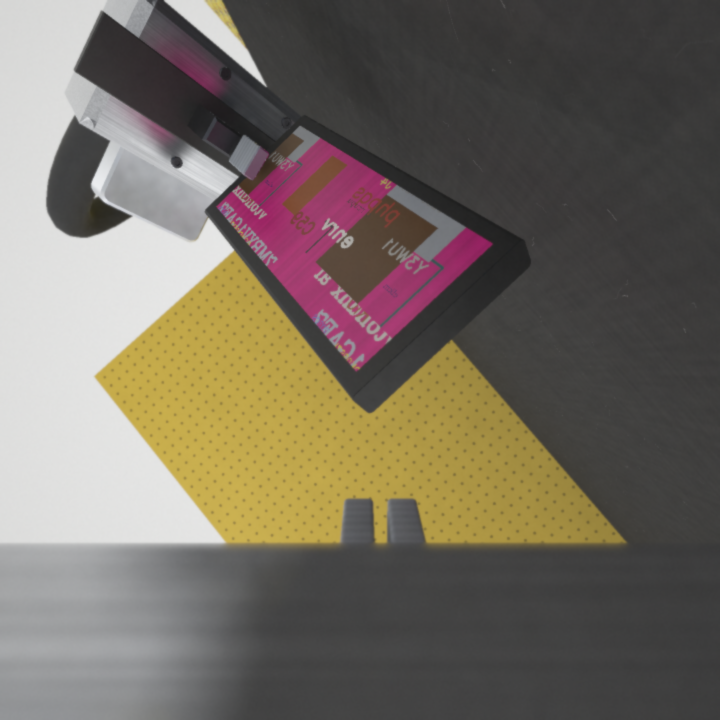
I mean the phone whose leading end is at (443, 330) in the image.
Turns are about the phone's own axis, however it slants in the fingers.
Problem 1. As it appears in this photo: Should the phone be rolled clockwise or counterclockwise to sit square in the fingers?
counterclockwise
